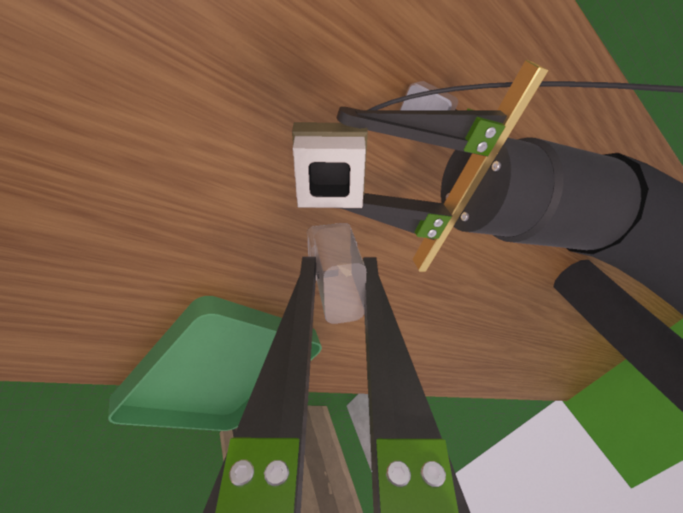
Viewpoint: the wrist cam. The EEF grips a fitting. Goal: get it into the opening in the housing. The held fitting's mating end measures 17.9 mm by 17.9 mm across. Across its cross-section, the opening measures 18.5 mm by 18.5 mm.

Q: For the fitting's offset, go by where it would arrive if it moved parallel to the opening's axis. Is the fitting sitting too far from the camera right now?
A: Yes

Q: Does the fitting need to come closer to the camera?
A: Yes.

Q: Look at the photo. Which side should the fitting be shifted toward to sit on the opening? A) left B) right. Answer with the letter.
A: A

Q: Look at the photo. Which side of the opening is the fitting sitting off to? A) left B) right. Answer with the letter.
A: B

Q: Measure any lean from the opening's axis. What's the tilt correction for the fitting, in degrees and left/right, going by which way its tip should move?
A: 11° right

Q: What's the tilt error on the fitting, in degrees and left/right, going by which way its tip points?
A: 11° left

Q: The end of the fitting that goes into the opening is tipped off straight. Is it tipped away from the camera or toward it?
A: away

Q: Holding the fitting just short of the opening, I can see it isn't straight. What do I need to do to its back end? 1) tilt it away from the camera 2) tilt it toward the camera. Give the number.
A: 1
